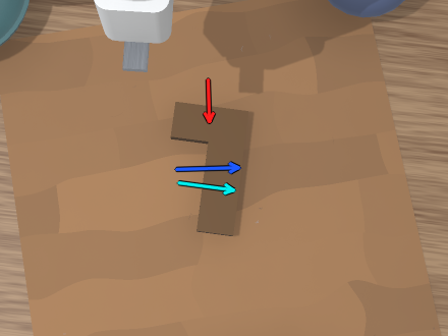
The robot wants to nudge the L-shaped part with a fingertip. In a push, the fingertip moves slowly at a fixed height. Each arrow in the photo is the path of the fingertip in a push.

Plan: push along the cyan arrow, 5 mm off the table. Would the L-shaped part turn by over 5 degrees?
Yes.
